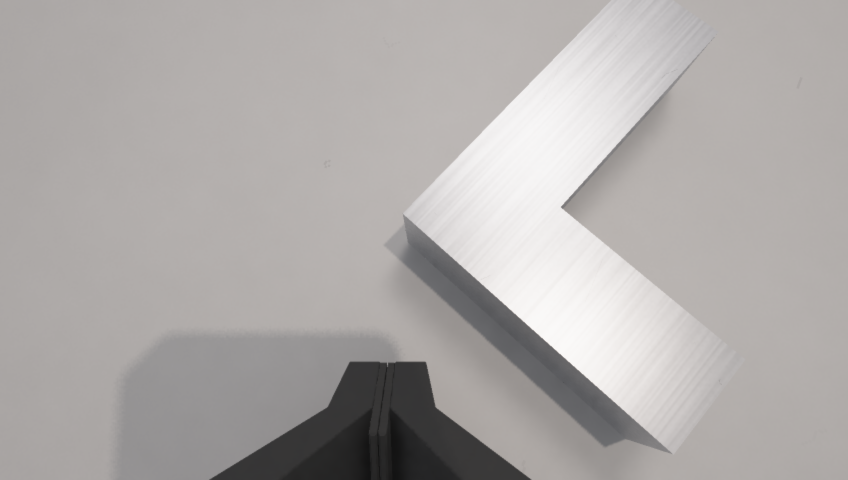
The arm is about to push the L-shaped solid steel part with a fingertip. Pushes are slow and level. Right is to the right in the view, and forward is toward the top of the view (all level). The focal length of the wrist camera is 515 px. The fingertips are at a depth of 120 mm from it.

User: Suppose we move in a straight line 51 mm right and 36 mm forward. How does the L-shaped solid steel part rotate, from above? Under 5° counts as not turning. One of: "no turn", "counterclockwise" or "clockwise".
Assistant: counterclockwise

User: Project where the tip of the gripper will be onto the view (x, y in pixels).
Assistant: (596, 249)
